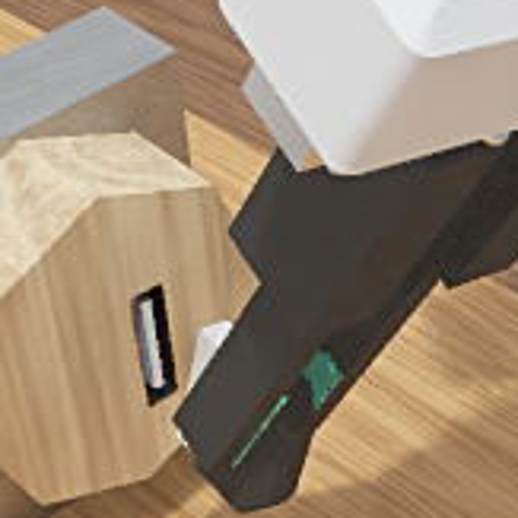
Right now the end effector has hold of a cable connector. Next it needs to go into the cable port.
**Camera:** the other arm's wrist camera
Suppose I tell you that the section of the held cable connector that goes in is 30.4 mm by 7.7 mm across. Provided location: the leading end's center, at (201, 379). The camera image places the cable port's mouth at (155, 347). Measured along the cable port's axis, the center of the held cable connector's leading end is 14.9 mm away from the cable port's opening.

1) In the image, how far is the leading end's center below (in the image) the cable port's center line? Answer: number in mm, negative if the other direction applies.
-1
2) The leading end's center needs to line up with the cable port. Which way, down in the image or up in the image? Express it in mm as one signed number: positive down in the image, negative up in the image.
+1
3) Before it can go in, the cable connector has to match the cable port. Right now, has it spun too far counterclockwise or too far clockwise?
clockwise
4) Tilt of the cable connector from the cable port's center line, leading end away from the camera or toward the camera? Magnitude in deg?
toward, 6.1°
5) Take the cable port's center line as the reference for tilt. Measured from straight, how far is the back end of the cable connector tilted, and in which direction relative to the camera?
6.1°, away from the camera
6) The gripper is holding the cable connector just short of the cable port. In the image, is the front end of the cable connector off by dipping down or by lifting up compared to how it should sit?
up
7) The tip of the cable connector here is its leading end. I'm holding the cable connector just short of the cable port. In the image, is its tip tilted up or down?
Up
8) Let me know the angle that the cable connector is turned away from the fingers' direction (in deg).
71.9°
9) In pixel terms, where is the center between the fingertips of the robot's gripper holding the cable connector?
(243, 427)
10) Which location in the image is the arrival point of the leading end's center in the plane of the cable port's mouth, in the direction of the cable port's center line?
(159, 346)
